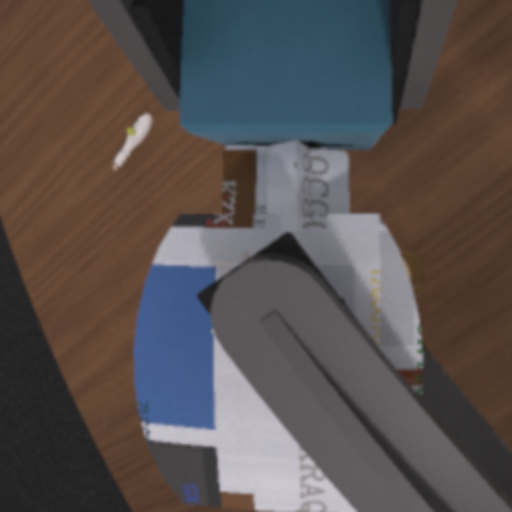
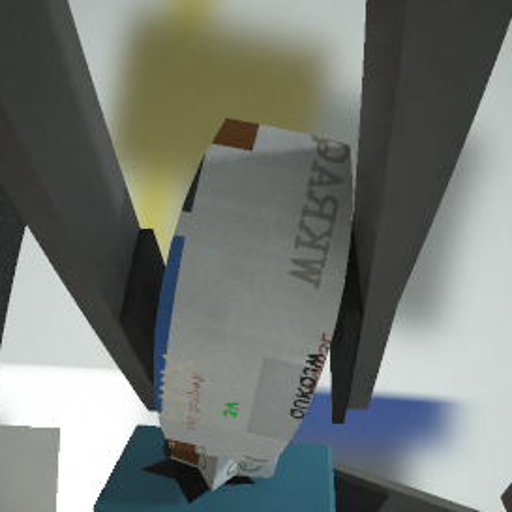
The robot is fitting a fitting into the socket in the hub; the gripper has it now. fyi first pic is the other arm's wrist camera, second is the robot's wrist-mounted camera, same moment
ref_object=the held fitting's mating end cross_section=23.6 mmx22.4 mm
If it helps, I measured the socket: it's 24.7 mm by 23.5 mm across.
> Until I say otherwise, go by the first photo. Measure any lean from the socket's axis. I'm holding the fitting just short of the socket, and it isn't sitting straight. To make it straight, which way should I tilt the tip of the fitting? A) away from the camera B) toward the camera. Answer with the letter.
B
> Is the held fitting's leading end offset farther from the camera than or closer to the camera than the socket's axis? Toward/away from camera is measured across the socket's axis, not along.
closer
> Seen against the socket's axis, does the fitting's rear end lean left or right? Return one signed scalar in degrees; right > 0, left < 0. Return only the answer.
0
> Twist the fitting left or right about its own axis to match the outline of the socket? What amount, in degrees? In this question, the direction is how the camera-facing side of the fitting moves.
right, 1°
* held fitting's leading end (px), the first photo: (283, 152)
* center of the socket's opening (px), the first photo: (294, 144)
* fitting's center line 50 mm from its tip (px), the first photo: (282, 413)
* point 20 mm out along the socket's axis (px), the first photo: (293, 246)
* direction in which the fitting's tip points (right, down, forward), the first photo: [0.00, -0.97, 0.23]
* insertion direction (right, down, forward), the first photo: [0.00, -0.99, 0.11]
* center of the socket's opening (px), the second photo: (200, 466)
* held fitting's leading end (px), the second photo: (219, 457)
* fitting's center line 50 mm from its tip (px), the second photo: (268, 225)
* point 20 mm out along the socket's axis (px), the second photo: (202, 382)
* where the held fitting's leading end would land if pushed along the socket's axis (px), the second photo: (219, 463)
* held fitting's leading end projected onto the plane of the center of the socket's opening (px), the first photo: (283, 143)
